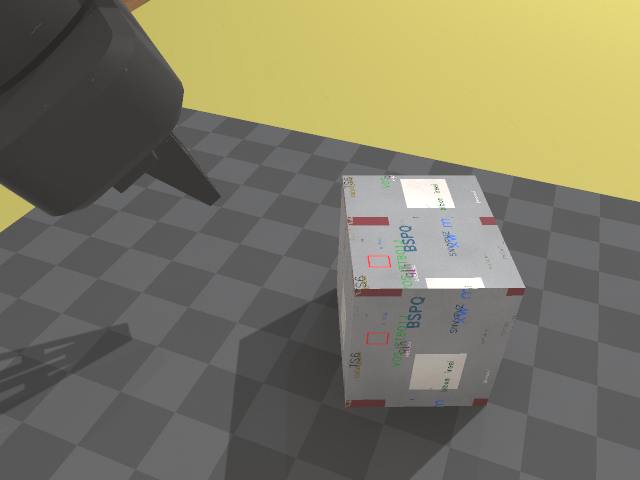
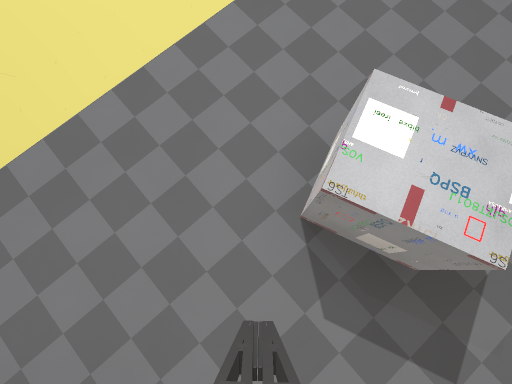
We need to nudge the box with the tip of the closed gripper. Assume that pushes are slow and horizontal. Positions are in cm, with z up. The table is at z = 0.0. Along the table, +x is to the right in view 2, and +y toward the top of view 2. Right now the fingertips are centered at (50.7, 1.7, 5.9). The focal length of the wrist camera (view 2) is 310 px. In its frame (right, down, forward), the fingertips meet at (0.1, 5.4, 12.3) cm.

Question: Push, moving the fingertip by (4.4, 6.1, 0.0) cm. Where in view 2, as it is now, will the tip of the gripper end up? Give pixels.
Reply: (357, 180)

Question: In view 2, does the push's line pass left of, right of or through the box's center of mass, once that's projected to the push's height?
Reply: Left of it

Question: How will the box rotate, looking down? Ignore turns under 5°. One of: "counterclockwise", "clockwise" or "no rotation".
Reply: clockwise

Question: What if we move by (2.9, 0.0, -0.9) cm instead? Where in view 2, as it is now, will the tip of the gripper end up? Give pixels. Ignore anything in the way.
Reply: (327, 323)
